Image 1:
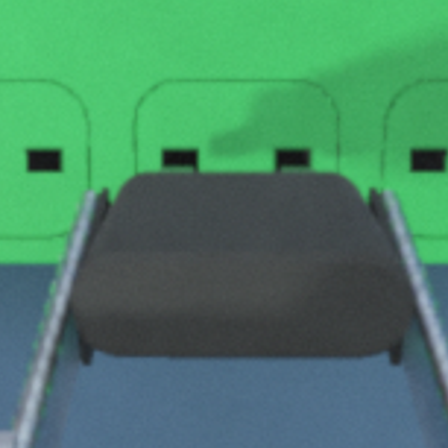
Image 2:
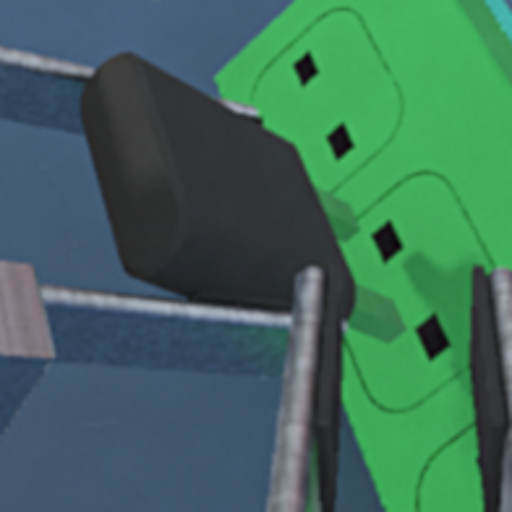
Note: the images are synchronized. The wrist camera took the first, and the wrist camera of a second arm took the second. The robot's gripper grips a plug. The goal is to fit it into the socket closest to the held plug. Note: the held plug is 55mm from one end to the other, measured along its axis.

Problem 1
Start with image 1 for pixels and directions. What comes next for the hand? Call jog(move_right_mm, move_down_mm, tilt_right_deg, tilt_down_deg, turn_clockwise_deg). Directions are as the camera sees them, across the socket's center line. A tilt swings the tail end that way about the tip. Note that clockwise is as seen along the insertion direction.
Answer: jog(0.0, -0.5, 0, 0, 0)
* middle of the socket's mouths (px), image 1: (236,160)
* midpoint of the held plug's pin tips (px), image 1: (237,177)
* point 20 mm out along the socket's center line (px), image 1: (237,189)
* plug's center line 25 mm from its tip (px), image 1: (239,222)
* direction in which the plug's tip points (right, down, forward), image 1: [0.00, -0.19, 0.98]
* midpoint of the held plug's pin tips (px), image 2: (370,271)
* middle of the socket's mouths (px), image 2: (409,287)
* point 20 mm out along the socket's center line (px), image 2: (338,254)
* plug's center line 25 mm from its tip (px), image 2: (272,225)
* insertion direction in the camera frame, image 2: [0.59, 0.36, 0.72]
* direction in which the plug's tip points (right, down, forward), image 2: [0.59, 0.36, 0.72]
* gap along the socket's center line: 0.0108 m
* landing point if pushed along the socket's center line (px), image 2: (407,289)
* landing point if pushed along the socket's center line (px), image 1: (236,162)
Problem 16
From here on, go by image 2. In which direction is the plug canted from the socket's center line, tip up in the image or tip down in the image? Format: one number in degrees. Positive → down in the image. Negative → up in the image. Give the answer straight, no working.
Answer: 0
